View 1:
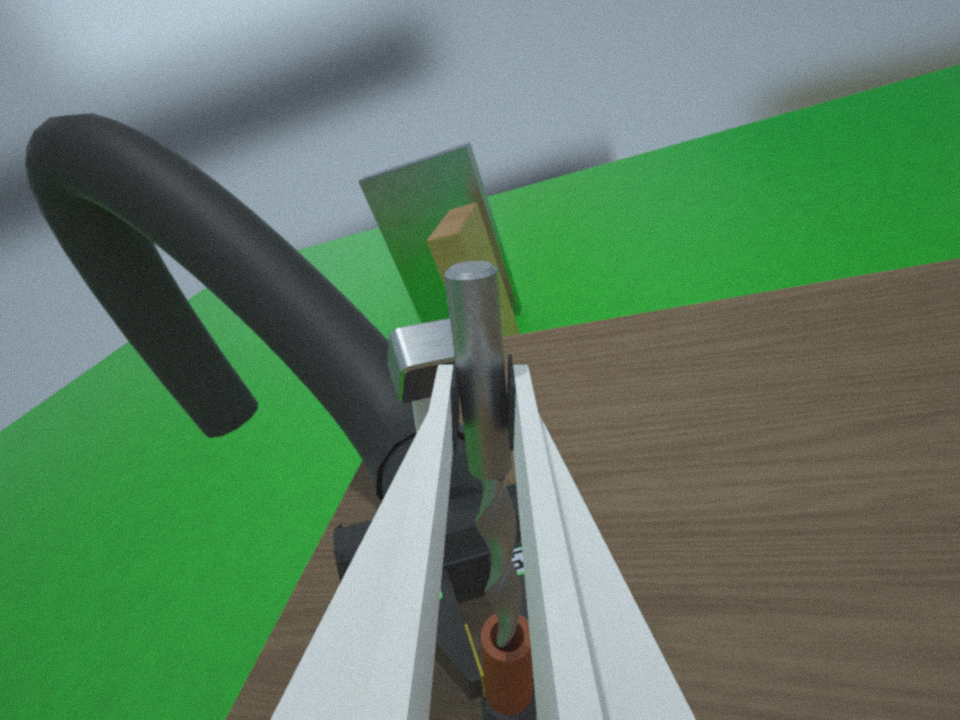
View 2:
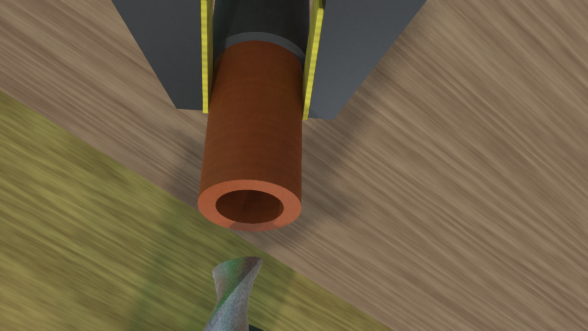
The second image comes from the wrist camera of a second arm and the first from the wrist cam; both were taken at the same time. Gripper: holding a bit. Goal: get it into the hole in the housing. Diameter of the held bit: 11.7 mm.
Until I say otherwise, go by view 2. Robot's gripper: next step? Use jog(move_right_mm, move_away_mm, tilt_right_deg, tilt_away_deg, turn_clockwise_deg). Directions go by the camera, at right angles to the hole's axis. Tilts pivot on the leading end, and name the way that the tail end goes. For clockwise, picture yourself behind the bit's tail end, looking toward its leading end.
jog(1.5, -4.5, 2, 1, 0)
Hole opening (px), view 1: (507,635)
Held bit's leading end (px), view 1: (506,630)
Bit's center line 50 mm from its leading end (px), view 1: (495,519)
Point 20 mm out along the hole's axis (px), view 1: (505,596)
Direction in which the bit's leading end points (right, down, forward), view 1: [0.09, 0.89, 0.44]
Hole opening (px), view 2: (249,207)
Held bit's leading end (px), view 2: (237,266)
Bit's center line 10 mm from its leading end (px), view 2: (230,322)
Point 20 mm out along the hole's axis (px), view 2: (242,317)
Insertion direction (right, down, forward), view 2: [0.01, -0.83, 0.56]
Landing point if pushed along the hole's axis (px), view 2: (240,218)
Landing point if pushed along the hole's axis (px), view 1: (507,648)
